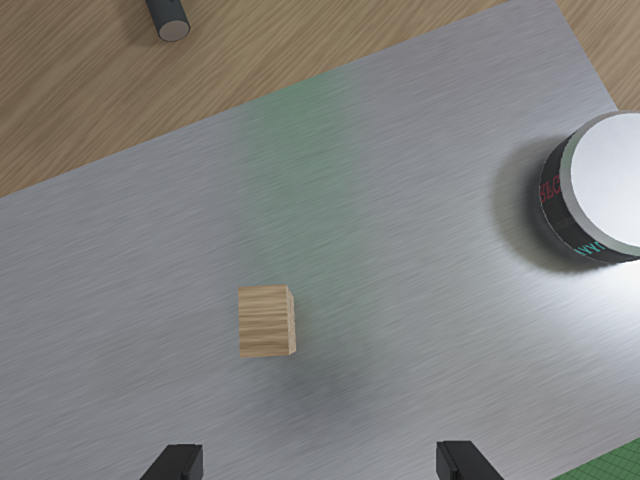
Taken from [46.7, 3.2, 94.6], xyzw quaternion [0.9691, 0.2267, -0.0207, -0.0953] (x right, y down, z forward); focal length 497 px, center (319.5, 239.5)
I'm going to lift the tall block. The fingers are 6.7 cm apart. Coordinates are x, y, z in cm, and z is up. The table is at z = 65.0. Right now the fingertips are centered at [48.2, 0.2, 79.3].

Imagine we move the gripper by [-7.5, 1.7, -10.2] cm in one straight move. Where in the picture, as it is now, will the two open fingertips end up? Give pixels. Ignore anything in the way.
[136, 310] and [268, 308]

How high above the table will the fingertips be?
4.1 cm

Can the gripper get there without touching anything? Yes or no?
No
